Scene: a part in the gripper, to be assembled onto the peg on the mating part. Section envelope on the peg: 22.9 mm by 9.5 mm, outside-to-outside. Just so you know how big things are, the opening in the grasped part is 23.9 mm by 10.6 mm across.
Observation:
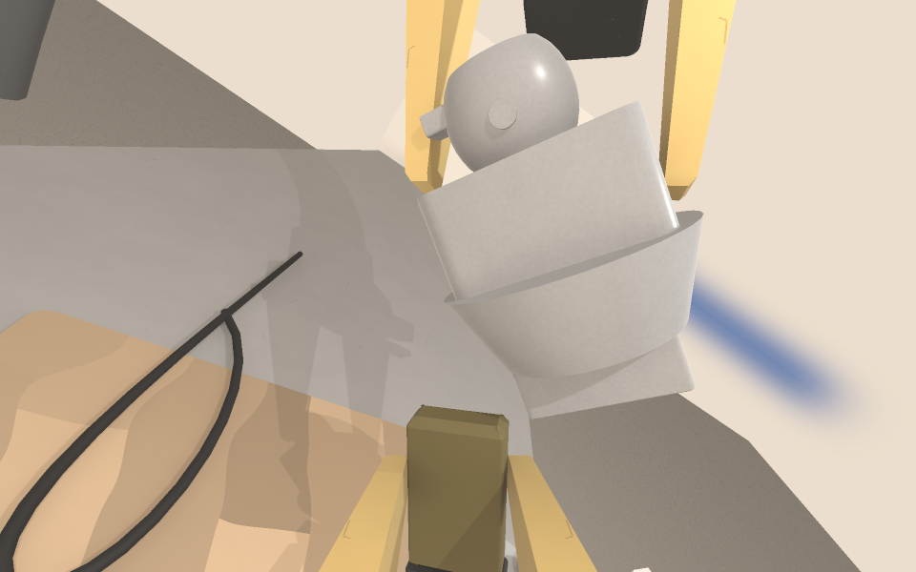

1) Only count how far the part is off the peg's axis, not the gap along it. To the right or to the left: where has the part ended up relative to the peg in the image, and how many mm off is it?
To the right, 33 mm

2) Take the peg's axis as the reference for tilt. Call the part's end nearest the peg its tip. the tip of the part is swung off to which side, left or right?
right

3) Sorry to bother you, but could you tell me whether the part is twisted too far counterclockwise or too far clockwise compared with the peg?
Clockwise

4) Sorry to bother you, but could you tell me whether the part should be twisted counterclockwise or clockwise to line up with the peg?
Counterclockwise

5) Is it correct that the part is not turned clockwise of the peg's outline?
No
